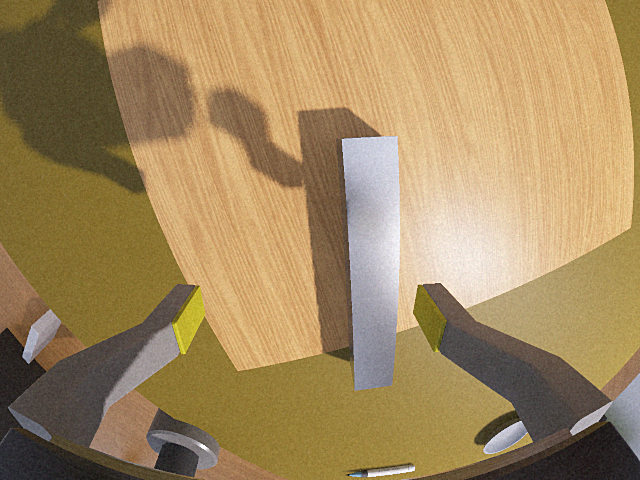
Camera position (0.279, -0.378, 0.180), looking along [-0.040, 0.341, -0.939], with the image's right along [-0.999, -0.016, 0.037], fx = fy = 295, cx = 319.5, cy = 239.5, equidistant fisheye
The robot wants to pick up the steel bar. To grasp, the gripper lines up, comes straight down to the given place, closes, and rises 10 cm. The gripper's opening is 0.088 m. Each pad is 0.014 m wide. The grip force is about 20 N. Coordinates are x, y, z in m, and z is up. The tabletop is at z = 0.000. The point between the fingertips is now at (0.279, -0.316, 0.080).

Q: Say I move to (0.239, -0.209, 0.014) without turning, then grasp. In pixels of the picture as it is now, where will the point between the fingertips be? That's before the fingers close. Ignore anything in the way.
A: (359, 370)

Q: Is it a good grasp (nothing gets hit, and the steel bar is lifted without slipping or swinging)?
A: No

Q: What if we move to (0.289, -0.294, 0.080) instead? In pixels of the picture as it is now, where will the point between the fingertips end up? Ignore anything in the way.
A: (286, 343)

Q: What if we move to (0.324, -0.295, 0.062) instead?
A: (218, 317)

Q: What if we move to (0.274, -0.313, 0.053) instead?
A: (319, 276)

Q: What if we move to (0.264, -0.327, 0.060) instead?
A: (342, 256)
